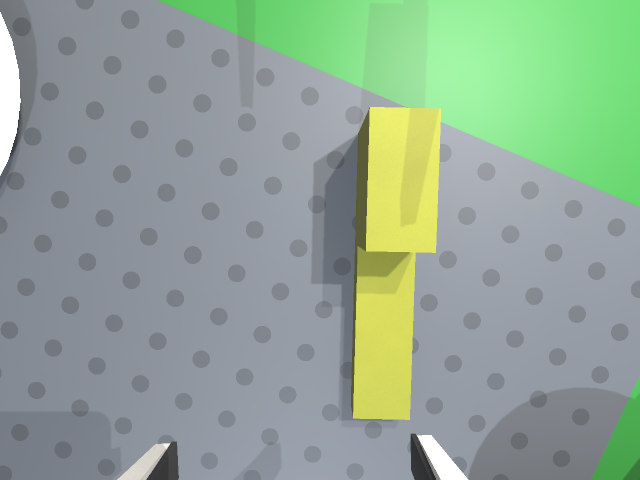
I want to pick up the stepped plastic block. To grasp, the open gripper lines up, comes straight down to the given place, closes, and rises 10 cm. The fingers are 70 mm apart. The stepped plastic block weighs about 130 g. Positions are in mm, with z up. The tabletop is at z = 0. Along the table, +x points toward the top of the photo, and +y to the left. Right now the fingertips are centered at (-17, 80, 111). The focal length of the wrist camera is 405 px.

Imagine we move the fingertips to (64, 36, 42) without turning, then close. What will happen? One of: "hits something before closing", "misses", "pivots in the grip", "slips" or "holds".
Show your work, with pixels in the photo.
Open fingertips: (323, 200) and (475, 195)
Their height above the table: 42 mm
Way in: clear.
The fingers overlap it by 12 mm from their tips.
Width at the pads: 30 mm
Once gripped, the pads press on it head-on.
Weight: about 130 g
Center of mass: (388, 234), 17 mm horizontally from the middle of where it's gripped
The pads can hold that.
Answer: holds
